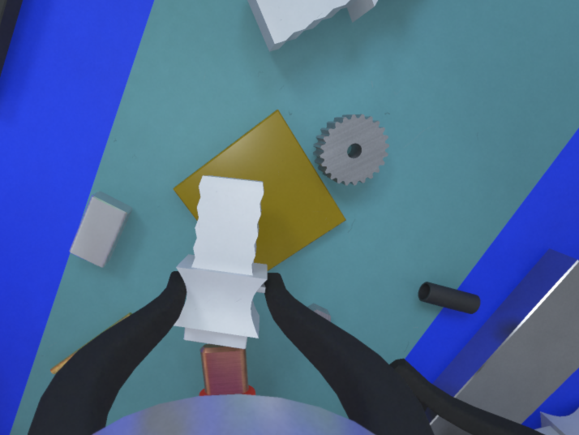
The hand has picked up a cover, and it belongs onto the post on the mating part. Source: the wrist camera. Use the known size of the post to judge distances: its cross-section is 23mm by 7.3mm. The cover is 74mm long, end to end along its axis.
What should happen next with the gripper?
Tilt the cover's back end 11° left and 6° closer to the camera, pivoting on its leading end. Twist it 6° counterclockwise, as seen from its back end. Move the cover 0.3 cm right and 0.7 cm farther from the camera. Then guide it straight on.
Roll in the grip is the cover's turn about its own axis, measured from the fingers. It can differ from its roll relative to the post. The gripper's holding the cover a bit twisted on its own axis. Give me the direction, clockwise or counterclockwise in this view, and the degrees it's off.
Clockwise, 6°
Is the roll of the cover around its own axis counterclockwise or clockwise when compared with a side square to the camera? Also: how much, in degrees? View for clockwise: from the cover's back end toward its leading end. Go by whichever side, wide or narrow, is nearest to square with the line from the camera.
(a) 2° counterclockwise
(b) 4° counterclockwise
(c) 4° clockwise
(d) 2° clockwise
c
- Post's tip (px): x=222, y=344
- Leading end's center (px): x=216, y=339
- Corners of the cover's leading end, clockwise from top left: x=188, y=329, x=247, y=337, x=245, y=349, x=183, y=340
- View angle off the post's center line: 58°
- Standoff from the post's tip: 0.8 cm
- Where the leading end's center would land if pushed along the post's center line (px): x=217, y=353
